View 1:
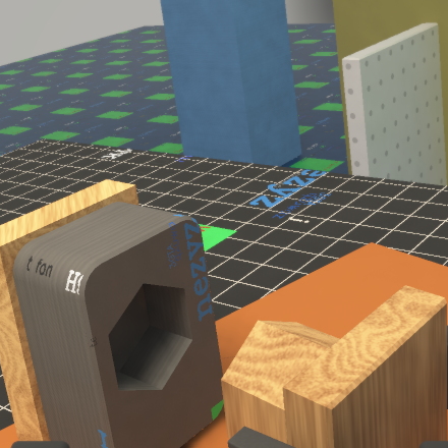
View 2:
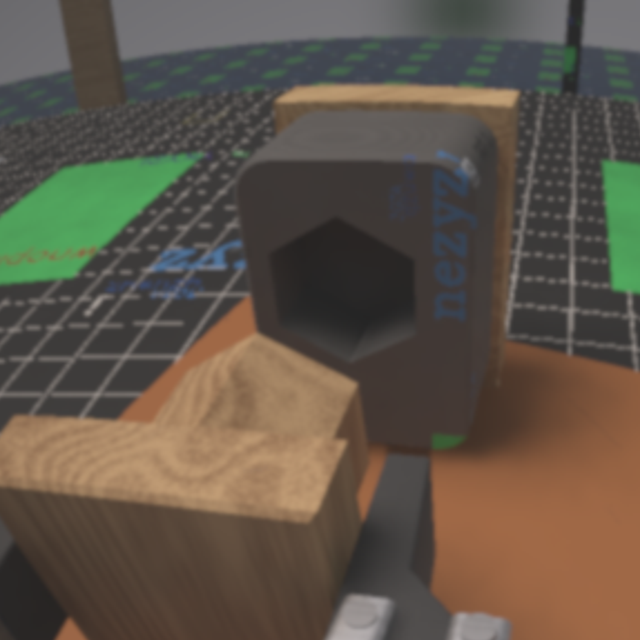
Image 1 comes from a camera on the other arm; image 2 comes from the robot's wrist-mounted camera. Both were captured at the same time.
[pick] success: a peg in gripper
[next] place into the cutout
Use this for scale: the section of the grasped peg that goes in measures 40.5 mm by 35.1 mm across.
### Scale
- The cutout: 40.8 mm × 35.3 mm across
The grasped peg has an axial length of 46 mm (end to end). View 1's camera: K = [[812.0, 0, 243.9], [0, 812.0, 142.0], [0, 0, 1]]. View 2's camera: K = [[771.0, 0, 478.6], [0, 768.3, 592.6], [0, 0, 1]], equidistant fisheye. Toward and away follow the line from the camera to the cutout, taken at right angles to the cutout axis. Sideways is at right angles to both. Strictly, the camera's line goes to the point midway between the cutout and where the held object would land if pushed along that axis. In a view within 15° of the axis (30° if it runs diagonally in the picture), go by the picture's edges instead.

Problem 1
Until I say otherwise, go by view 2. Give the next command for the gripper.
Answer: Swing the peg's tail end 4° towards the camera, pivoting on its leading end. Move the peg 1.3 mm left. Then push it straight in.
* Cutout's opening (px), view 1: (152, 337)
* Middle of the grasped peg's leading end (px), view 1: (263, 377)
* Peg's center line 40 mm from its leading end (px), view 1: (376, 429)
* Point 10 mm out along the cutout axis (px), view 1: (173, 345)
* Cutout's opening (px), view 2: (342, 293)
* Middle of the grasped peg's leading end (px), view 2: (278, 417)
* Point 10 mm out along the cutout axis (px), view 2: (330, 314)
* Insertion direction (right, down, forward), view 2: [0.15, -0.77, 0.62]
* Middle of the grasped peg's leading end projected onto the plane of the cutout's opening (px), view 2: (346, 297)
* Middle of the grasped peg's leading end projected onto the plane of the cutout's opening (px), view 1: (155, 339)
